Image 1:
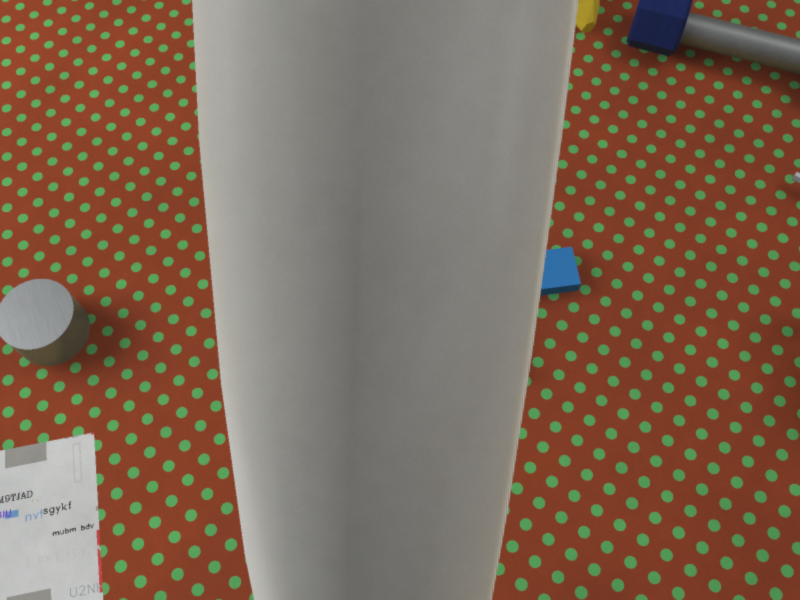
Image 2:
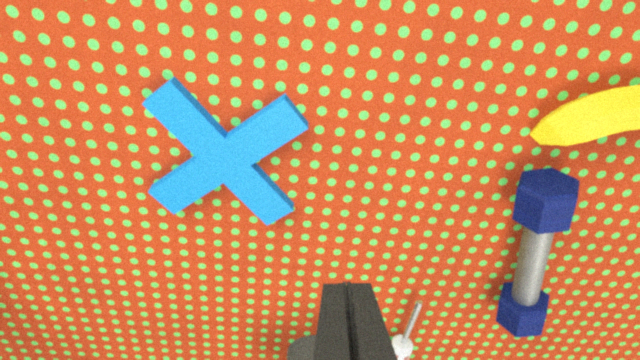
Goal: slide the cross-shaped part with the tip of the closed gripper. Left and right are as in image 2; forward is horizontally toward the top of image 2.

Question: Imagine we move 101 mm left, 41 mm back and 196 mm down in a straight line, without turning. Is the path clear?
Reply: No.
